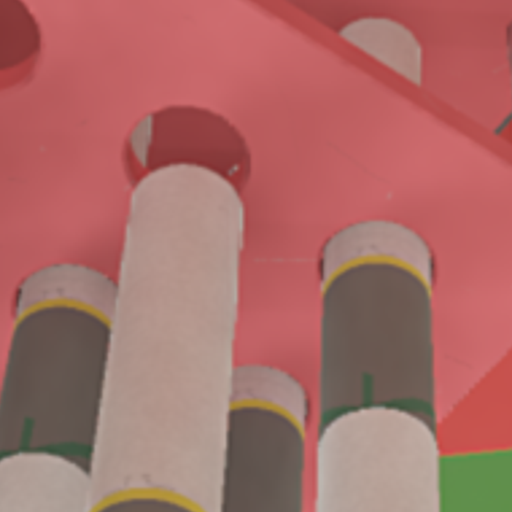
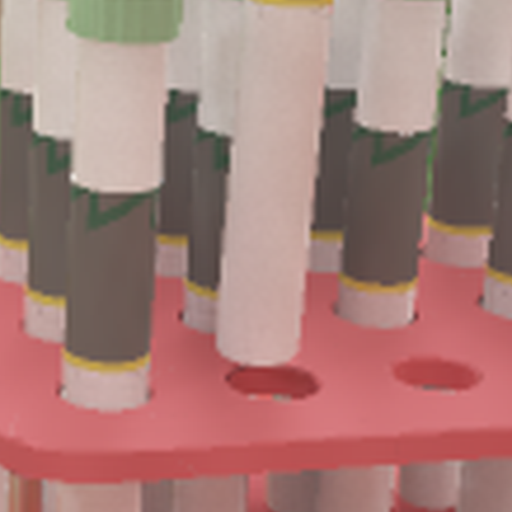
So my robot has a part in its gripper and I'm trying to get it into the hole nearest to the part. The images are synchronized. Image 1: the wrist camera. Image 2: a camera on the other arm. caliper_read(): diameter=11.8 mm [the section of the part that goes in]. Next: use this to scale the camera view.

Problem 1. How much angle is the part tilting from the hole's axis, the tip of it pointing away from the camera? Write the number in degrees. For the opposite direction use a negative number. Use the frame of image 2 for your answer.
+1
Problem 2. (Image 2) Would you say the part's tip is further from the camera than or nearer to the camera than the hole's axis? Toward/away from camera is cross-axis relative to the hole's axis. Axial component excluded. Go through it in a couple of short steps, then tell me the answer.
Image 2: tip at [255, 351], hole at [274, 381]
Image 1: tip at [187, 208], hole at [186, 161]
Let g be the gap along the axis, d the offset away from image 2's camera, and s the offset to the right in image 2
s ≈ -2.9 mm
In image 2 it looks 4.0 mm out along the axis: 0.92 g + 0.38 d = 4.0
In image 1 it looks 0.6 mm across the axis (right is positive): -0.72 d - 0.69 s = 0.6
Solving: g = 3.5 mm, d = 1.9 mm
Answer: Further
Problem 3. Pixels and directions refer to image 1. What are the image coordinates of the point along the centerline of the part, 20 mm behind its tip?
[174, 324]
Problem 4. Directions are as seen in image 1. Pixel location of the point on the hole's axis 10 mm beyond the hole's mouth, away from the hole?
[180, 216]
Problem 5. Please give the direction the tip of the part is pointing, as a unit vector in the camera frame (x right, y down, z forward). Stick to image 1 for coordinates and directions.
[-0.01, -0.70, 0.71]
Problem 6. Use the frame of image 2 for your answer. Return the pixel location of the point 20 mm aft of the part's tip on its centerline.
[268, 216]
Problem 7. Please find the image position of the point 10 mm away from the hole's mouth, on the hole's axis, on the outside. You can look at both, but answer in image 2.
[279, 314]
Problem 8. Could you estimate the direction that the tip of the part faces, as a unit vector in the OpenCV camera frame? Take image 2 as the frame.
[-0.06, 0.92, 0.38]
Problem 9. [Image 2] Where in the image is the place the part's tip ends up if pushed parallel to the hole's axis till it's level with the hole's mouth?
[254, 374]
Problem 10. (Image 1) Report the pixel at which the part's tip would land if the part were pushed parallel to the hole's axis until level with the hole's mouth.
[189, 189]
